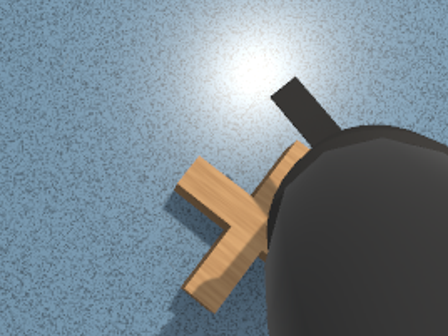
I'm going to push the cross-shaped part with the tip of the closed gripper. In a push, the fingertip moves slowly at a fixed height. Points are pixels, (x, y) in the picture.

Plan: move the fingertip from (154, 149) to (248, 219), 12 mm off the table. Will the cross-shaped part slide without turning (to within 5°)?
Yes.
